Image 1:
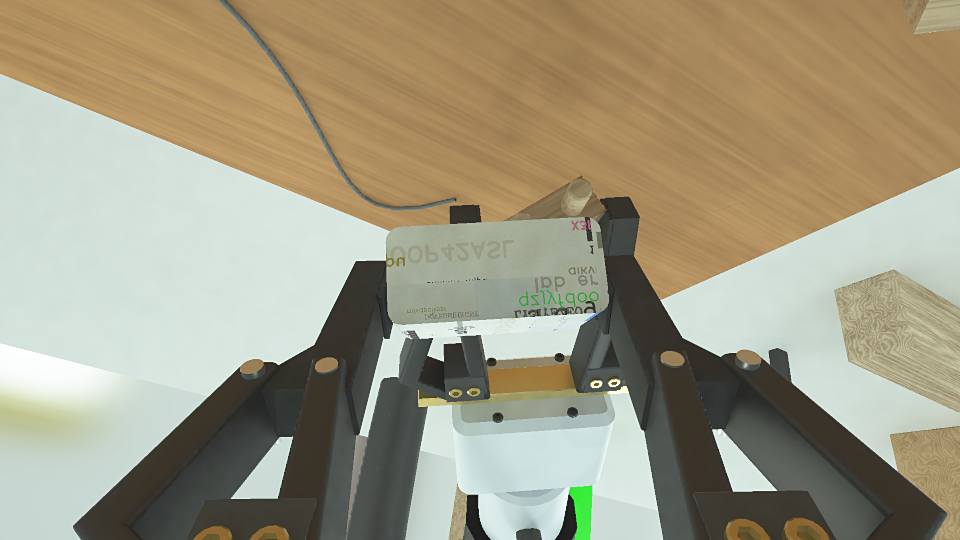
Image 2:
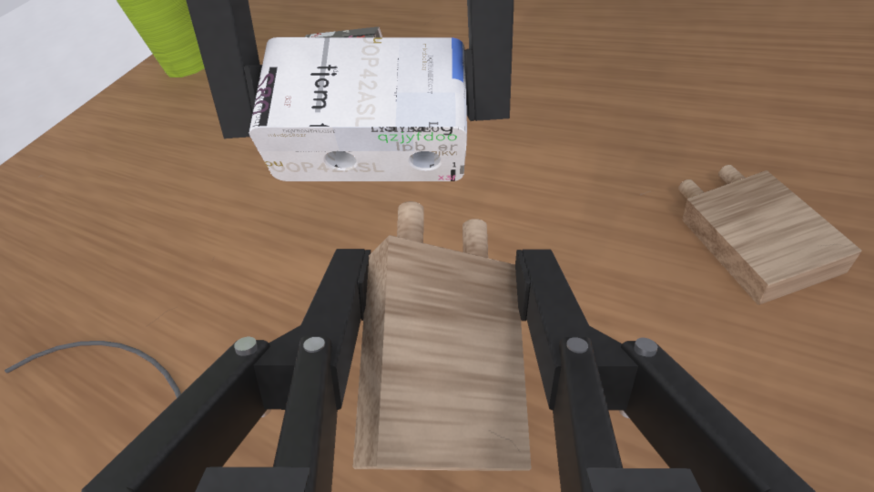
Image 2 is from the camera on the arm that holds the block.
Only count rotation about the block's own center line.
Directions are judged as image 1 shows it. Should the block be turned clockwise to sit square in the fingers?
Yes
